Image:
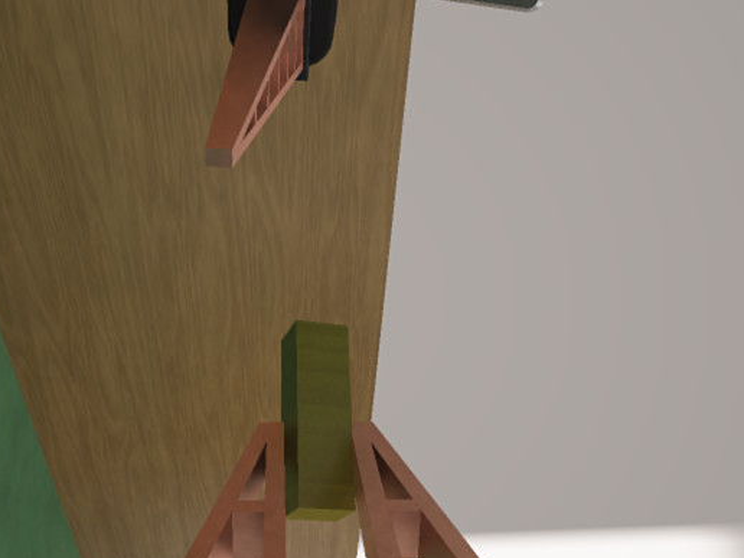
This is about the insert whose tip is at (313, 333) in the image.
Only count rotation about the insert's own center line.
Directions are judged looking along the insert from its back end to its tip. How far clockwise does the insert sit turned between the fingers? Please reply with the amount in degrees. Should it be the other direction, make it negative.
15.8
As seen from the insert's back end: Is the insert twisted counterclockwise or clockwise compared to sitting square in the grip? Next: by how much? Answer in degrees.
clockwise, 15.8°
